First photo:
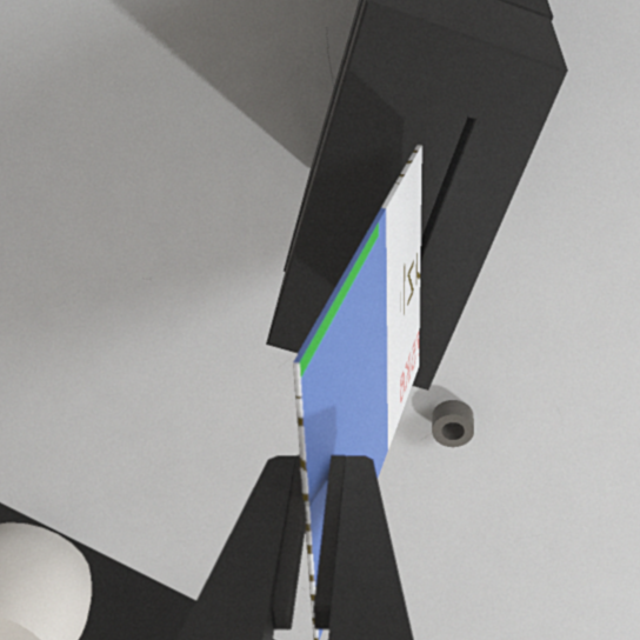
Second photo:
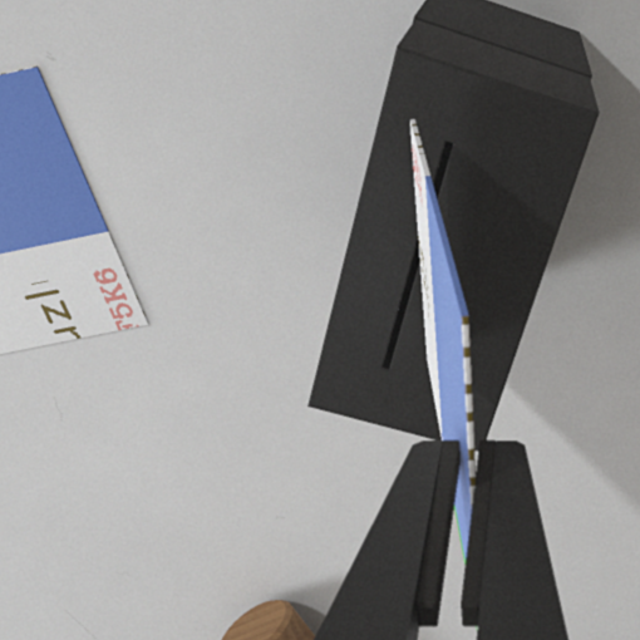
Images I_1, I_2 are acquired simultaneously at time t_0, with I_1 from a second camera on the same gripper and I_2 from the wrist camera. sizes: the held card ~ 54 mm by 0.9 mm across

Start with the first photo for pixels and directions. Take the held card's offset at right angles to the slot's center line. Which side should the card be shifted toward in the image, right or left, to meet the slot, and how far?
Right, 1.9 mm

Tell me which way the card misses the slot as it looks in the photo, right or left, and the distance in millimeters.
Left, 1.9 millimeters
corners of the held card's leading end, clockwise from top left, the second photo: [410, 126], [415, 126], [430, 352], [426, 353]
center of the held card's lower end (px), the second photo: [421, 246]

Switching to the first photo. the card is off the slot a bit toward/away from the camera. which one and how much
away, 5.4 mm

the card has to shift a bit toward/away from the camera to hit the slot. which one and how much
toward, 5.4 mm

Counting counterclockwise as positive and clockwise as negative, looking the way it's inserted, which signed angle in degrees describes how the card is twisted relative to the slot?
18°

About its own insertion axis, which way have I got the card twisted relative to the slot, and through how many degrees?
Counterclockwise, through 18 degrees.
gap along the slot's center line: 0.0051 m
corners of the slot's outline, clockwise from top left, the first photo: [466, 120], [473, 122], [394, 326], [388, 324]

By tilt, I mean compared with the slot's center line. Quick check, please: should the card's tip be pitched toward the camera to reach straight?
Yes

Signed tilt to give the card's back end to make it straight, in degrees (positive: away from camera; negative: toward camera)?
+3°
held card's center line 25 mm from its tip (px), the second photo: [432, 298]
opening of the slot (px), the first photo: [427, 231]

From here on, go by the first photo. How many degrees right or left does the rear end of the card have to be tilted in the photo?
10° right.

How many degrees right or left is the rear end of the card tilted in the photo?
10° left.
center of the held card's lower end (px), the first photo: [418, 263]
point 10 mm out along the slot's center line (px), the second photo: [410, 279]
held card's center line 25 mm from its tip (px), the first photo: [394, 317]
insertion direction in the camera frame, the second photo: [-0.03, -0.46, 0.89]
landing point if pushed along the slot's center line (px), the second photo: [423, 238]
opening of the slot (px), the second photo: [415, 262]
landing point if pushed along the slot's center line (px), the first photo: [418, 252]
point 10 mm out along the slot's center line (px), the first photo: [427, 252]

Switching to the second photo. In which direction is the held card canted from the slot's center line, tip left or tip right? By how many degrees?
10 degrees left

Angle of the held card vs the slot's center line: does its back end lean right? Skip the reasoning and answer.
yes
